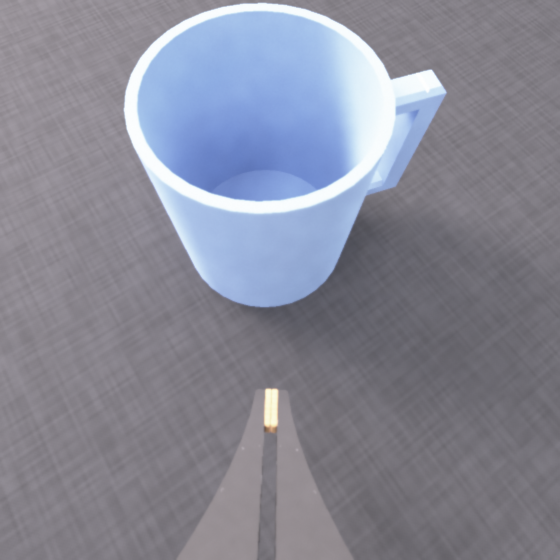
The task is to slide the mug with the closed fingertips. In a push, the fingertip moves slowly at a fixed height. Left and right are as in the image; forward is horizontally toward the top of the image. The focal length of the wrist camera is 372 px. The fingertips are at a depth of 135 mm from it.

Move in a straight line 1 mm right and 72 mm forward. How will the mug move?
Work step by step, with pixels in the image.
The push goes from (271, 392) to (276, 217).
In the image, it goes mostly up.
The center of mass is at (276, 188).
The push's line passes through the center of mass.
Pushing up, through the center of mass, slides it with almost no turn.
Answer: It slides along with almost no turn.
